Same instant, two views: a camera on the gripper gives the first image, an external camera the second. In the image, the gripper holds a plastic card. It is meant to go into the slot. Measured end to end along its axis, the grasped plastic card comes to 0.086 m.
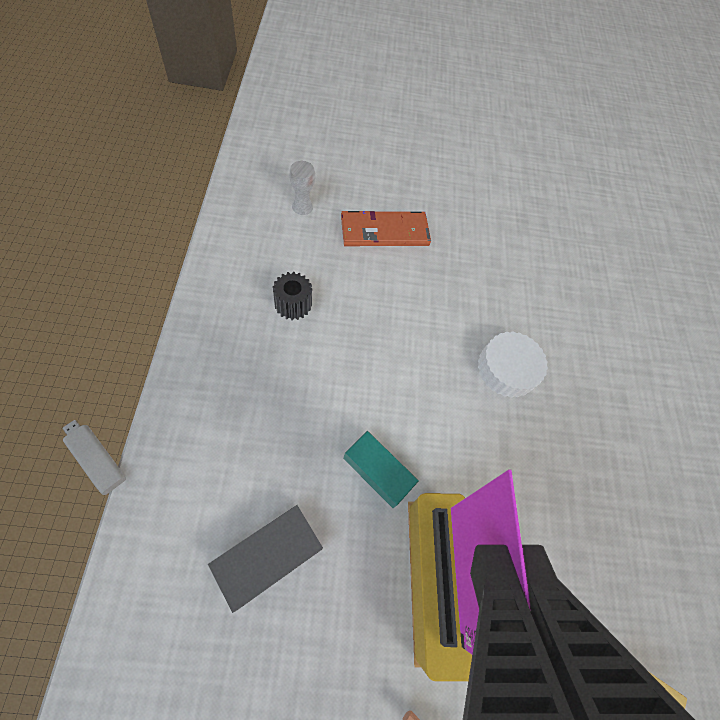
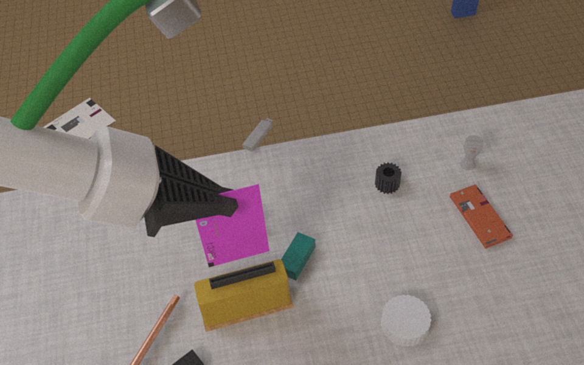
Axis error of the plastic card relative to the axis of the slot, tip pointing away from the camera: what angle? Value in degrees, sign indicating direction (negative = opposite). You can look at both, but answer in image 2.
0
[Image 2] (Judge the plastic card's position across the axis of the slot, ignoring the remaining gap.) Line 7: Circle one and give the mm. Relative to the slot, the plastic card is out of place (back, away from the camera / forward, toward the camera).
Forward, toward the camera, 0.8 mm
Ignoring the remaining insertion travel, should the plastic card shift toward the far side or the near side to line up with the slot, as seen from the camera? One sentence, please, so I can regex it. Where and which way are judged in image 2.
It should shift toward the far side.
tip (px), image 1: (456, 573)
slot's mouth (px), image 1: (445, 573)
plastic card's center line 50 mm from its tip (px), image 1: (487, 574)
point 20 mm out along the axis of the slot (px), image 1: (454, 573)
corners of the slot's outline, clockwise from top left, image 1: (438, 511), (444, 511), (453, 642), (447, 642)
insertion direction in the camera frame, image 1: [-0.01, 0.43, 0.90]
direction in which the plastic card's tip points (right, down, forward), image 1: [-0.01, 0.43, 0.90]
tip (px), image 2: (239, 259)
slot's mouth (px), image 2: (242, 272)
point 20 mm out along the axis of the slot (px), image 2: (239, 259)
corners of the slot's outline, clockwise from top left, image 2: (211, 279), (272, 263), (272, 265), (211, 282)
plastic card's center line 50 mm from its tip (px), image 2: (231, 222)
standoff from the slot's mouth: 21.5 mm
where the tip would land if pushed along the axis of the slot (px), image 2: (242, 273)
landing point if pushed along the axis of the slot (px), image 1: (447, 573)
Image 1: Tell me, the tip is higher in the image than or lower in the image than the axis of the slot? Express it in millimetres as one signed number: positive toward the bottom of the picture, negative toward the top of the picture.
-0.1
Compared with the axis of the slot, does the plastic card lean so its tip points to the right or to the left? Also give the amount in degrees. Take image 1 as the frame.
0°
